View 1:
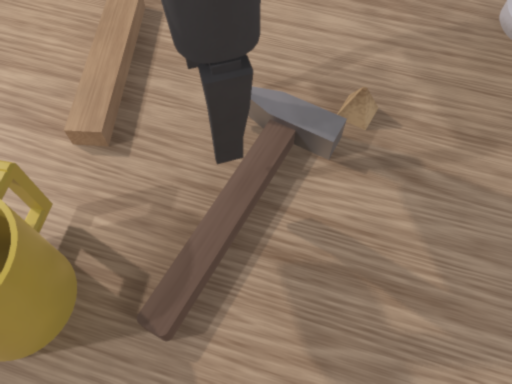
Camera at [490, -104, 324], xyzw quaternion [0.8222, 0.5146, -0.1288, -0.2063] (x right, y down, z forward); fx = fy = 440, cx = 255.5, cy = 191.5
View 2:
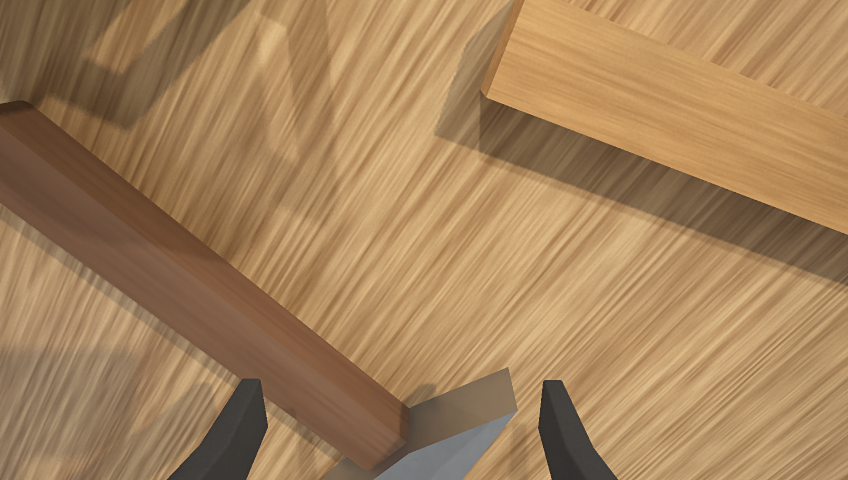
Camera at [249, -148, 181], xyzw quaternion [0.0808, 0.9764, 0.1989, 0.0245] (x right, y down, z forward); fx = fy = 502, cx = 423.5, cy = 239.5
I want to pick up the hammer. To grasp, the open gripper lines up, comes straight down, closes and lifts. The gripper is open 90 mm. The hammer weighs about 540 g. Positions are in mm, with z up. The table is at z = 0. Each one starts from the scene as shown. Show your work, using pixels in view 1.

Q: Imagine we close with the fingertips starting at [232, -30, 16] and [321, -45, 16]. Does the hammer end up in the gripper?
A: Open fingertips: [204, 94] and [230, 178]
Their height above the table: 16 mm
Way in: a finger hits the hammer at [244, 179].
Answer: No.

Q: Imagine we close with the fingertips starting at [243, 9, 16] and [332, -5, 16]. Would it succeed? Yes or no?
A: Open fingertips: [249, 88] and [280, 170]
Their height above the table: 16 mm
Way in: a finger hits the hammer at [268, 170].
Answer: No
